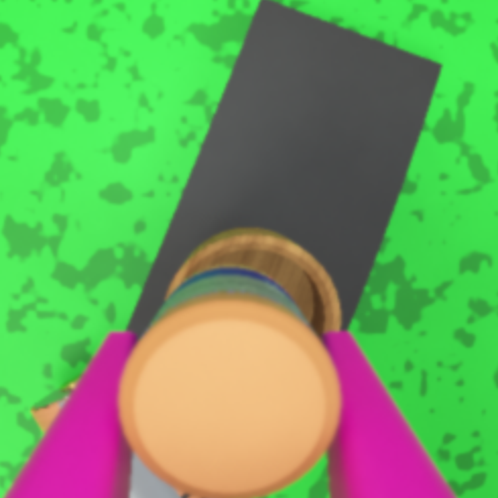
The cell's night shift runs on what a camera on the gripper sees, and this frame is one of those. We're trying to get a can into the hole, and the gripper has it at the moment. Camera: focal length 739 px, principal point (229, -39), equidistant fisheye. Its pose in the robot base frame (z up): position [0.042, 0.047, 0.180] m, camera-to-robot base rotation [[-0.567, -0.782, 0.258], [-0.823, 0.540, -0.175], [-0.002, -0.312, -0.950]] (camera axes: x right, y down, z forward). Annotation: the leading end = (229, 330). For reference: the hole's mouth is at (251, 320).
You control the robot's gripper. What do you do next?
Shift the can 0.0041 m to the right and 0.0015 m toward the top of the picture. Then push it straight in.
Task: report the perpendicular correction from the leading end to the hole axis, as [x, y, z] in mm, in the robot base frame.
[-1.1, -4.2, 0.0]
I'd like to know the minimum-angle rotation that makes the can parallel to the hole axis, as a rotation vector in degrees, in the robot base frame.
[0, 0, 0]
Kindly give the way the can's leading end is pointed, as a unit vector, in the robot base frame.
[0.00, 0.01, -1.00]
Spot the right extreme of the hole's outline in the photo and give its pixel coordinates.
(325, 319)
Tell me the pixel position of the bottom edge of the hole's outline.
(251, 389)
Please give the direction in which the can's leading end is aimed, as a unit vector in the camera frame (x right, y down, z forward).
[0.00, 0.32, 0.95]
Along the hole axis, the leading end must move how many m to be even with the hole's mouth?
Unclear when looking along the axis: about 0.0000 to 0.0090 m. A look from the side would settle it.
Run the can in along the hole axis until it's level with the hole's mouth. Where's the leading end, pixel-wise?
(229, 328)
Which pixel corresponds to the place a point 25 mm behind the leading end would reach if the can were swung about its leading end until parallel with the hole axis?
(229, 359)
